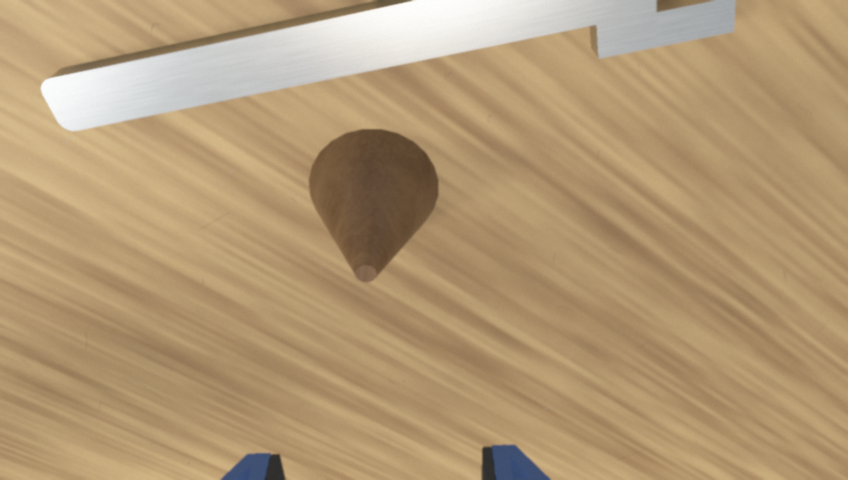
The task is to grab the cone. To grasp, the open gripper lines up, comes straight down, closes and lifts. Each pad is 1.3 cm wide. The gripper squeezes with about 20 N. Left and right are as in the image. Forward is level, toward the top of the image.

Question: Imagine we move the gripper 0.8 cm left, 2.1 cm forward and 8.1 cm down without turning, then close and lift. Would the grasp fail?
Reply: Yes

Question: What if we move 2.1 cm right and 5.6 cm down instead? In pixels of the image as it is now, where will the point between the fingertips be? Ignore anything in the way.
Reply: [470, 291]

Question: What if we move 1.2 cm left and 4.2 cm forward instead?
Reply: [297, 304]

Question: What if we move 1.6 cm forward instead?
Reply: [380, 414]
